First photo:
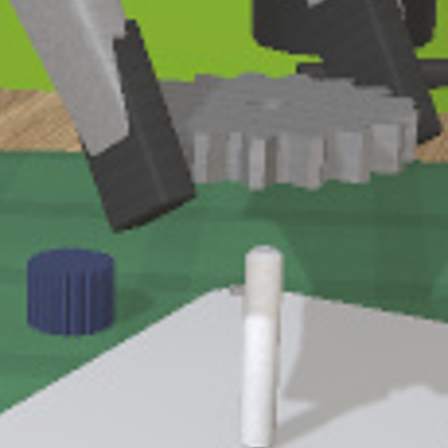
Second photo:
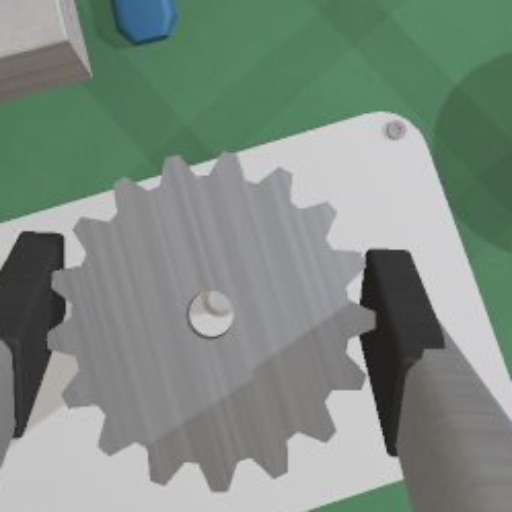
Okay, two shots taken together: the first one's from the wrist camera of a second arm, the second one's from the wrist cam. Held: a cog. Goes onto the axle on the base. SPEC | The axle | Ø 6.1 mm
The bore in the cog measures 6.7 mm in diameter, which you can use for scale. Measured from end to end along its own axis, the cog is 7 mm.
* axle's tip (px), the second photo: [219, 298]
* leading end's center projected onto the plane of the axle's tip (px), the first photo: [261, 245]
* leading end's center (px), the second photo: [211, 313]
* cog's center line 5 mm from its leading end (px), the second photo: [210, 314]
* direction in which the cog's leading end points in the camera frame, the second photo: [0.02, 0.21, 0.98]
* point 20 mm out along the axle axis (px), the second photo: [218, 301]
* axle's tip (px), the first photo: [264, 249]
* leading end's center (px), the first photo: [265, 149]
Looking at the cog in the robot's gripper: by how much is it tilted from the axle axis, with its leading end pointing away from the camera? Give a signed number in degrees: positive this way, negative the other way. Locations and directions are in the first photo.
-1
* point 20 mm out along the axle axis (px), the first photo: [269, 127]
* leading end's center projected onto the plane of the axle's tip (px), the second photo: [213, 310]
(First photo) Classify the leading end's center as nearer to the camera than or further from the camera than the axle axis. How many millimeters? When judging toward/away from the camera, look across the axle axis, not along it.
further, 2.1 mm
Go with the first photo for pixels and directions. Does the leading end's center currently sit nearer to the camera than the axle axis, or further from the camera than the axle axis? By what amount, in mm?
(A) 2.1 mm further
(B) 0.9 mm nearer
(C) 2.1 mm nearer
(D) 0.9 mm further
A
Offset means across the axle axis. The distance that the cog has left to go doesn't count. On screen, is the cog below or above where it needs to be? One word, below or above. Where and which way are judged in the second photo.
below
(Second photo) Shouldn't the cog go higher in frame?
Yes
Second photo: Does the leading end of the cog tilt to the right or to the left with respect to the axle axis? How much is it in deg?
right, 1 degree
